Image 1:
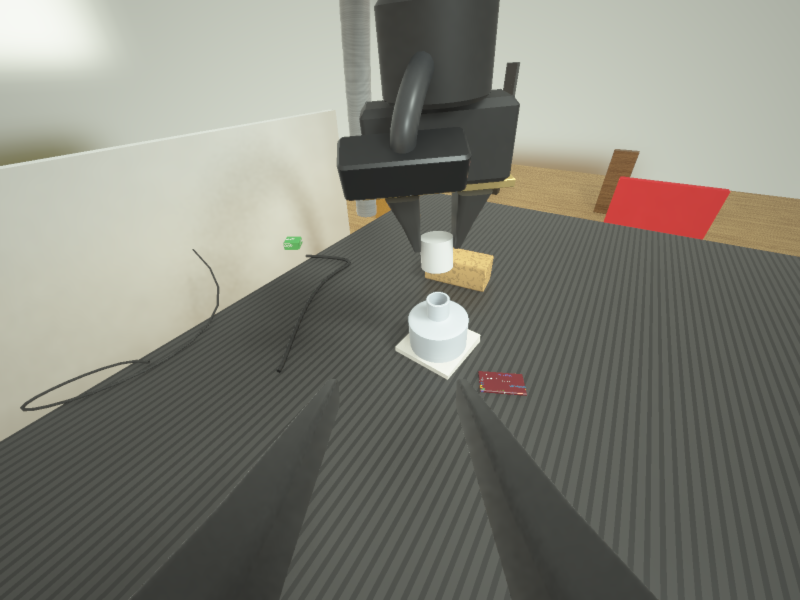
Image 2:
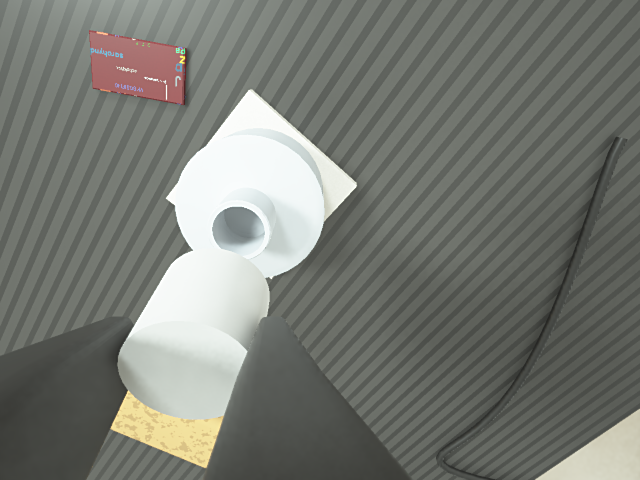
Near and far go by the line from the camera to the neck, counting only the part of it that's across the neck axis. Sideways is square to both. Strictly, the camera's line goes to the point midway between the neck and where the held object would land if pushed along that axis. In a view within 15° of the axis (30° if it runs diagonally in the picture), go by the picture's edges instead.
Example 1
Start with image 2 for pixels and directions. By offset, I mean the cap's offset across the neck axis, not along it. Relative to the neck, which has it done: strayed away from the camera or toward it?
away
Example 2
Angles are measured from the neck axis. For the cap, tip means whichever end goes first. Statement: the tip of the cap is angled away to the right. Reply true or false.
false
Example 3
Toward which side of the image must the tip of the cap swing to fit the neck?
Right
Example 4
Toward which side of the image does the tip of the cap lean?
Left
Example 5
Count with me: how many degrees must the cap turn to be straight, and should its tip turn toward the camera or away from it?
7 degrees, away from the camera.
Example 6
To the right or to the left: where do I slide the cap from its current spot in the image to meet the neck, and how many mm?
To the left, 3.0 mm
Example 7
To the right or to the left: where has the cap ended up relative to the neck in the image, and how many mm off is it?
To the right, 3.0 mm
